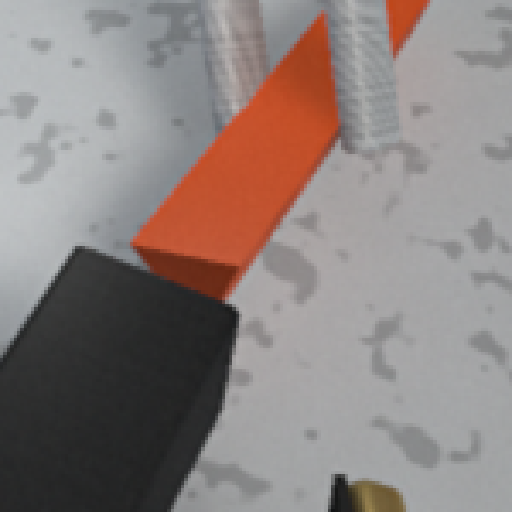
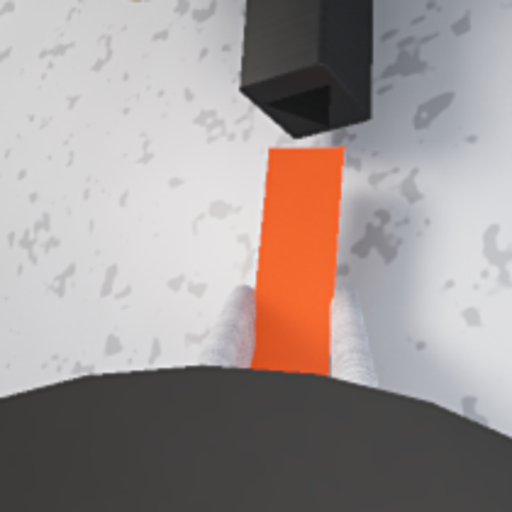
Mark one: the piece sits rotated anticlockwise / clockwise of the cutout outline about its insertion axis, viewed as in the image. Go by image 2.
clockwise
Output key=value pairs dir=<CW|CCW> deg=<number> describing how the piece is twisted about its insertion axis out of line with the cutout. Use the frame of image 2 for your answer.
dir=CW deg=18
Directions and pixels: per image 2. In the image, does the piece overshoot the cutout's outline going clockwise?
Yes.
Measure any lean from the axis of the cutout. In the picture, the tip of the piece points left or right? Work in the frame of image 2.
right
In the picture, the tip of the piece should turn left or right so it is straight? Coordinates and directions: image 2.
left
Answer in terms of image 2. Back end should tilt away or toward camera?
toward
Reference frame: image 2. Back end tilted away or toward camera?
away
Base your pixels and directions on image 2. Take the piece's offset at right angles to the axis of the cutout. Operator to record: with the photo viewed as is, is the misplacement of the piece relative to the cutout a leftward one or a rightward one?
Rightward
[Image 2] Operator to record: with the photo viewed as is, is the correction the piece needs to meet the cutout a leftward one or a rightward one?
Leftward
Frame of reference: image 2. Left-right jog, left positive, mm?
1.4 mm
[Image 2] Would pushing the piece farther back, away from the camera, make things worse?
Yes
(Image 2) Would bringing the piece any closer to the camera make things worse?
No
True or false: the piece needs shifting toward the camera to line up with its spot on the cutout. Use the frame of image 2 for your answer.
True
